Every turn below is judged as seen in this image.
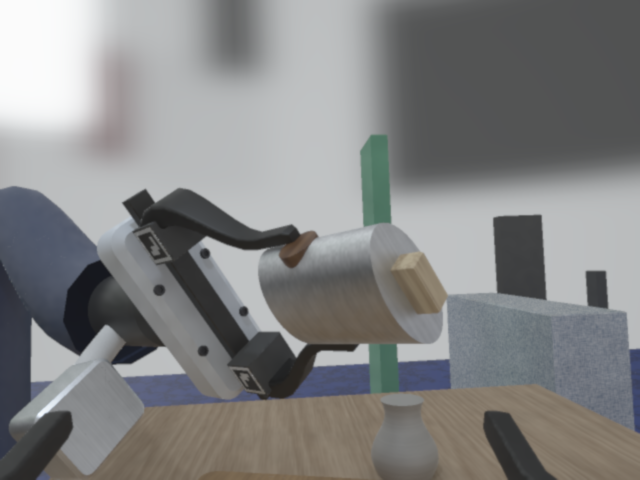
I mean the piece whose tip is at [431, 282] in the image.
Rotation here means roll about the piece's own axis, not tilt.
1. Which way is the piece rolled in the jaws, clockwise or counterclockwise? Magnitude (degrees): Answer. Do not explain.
counterclockwise, 4 deg
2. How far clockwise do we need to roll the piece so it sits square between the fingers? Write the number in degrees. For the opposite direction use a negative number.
4
